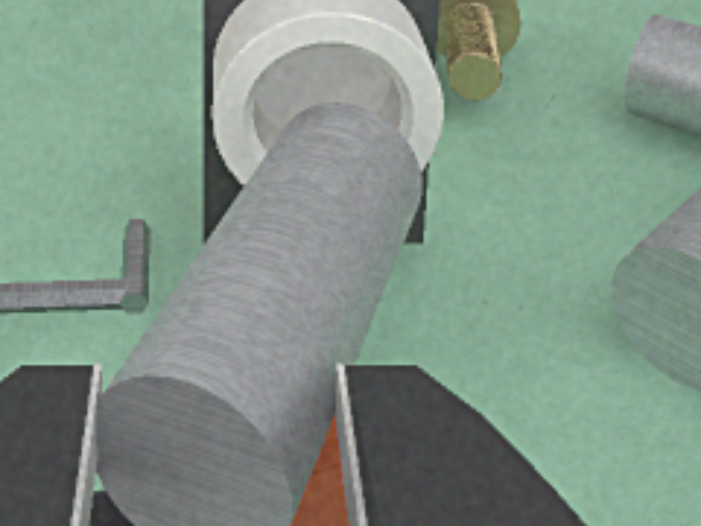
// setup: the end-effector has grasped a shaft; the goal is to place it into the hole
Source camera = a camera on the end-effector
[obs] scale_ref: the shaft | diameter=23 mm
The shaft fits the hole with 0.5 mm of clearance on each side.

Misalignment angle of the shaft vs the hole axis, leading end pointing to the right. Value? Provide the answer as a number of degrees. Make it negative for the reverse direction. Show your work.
Leading end at [347, 171]
50 mm back along its center line: [221, 407]
If it were straight, that would be at [400, 443]
The difference has a component of 171.3 px to the left
At about 9.14 px/mm, that's 171.3 / 9.14 = 18.7 mm
Its rear end leans asin(18.7 / 50) = 22° that way, so its leading end points to the right
So: 22

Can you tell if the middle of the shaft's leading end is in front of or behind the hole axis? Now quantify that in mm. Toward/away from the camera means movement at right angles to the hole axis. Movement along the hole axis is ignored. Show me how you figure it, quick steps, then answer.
Leading end at [347, 171], hole at [328, 118]
Gap along the axis ≈ 9.7 mm
Pushed straight in, it lands at [340, 136]
Its miss has a component of 19.9 px away from the viewer
Scale that way ≈ 5.44 px/mm
Offset = 19.9 / 5.44 = 3.7 mm
So: behind, 3.7 mm

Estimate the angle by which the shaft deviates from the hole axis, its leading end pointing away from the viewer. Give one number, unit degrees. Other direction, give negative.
6

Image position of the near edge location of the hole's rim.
[315, 52]
